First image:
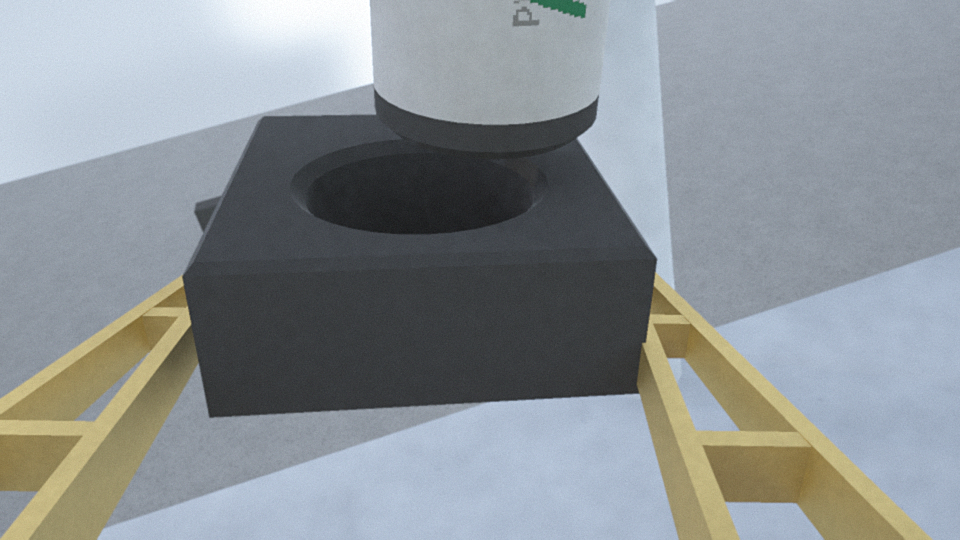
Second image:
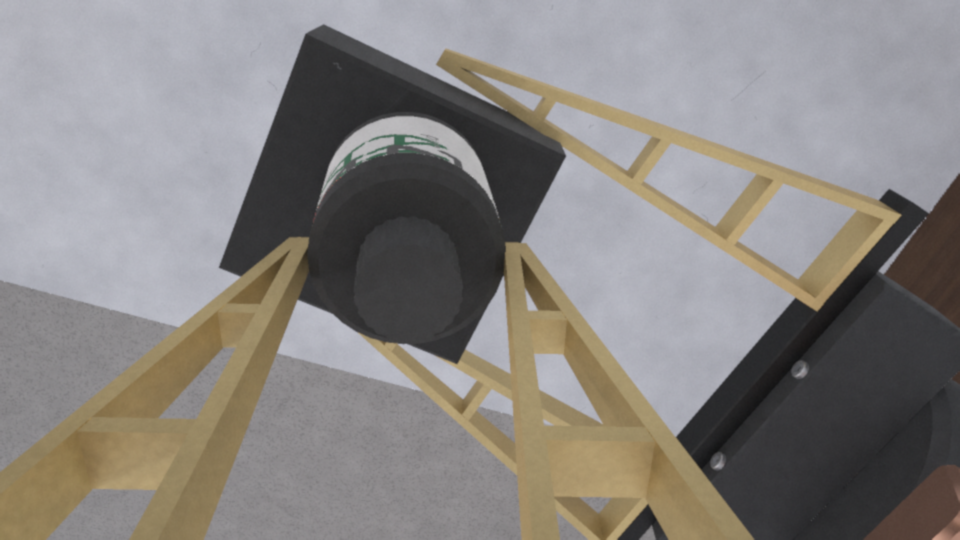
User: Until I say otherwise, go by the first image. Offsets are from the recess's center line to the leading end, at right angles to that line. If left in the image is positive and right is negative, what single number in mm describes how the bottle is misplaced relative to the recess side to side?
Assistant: -10.2 mm
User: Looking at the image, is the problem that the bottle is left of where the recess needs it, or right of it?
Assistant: It's right of it.
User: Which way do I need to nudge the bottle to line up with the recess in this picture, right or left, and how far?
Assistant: Left, 10.2 mm
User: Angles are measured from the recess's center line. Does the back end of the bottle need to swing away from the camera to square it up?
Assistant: Yes
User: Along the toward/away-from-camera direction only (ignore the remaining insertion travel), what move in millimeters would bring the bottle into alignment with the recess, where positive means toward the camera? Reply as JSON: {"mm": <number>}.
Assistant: {"mm": 4.4}
